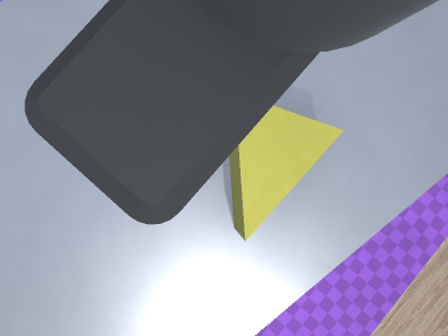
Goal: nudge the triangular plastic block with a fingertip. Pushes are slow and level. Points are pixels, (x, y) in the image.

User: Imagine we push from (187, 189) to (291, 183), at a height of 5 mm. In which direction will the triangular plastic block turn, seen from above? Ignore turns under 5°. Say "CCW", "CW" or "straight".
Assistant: CCW
